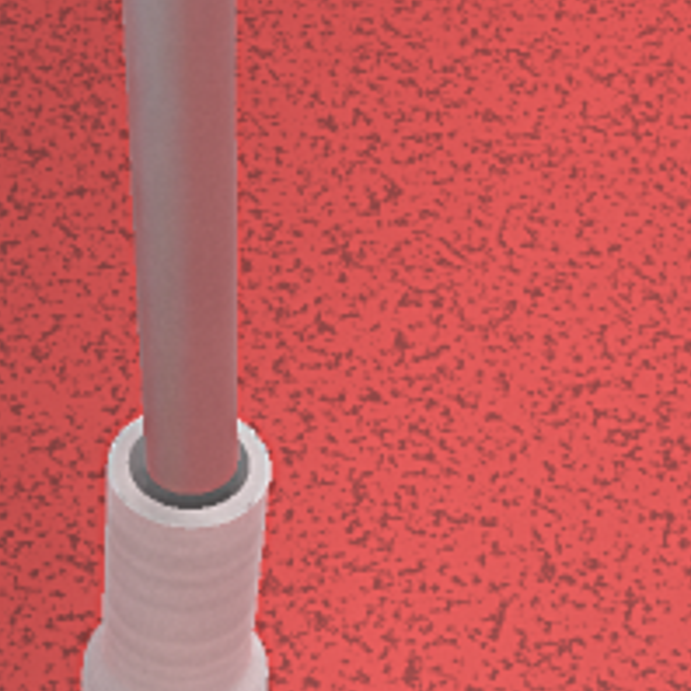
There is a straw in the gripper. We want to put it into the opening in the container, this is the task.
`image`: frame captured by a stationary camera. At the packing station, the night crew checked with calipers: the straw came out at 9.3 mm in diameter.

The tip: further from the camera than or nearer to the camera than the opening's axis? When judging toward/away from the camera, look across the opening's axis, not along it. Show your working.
Tip at (191, 459), opening at (188, 463)
Gap along the axis ≈ 10.0 mm
Pushed straight in, it lands at (187, 525)
Its miss has a component of 61.7 px nearer to the camera
Scale that way ≈ 7.24 px/mm
Offset = 61.7 / 7.24 = 8.5 mm
Answer: nearer
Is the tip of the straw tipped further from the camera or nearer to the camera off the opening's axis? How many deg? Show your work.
Tip at (191, 459)
50 mm back along its center line: (180, 55)
If it were straight, that would be at (218, 58)
The difference has a component of 2.4 px further from the camera
At about 7.75 px/mm, that's 2.4 / 7.75 = 0.3 mm
Its top leans asin(0.3 / 50) = 0° that way
Answer: 0°
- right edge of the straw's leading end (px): (238, 460)
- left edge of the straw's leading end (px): (145, 459)
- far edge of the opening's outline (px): (191, 418)
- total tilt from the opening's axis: 4°
